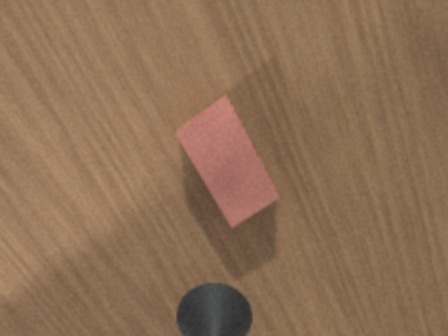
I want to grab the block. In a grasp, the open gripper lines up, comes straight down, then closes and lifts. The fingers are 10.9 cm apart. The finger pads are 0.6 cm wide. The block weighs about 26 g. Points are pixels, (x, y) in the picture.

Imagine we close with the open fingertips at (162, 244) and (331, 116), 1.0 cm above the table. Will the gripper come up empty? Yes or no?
No
